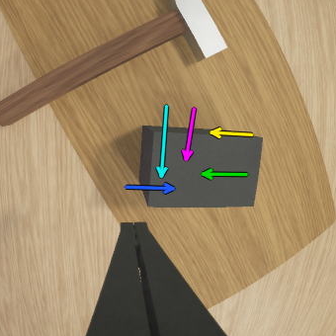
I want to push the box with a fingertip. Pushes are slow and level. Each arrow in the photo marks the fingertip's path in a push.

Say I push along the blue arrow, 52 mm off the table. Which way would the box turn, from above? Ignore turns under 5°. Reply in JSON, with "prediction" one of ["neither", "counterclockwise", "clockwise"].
{"prediction": "counterclockwise"}
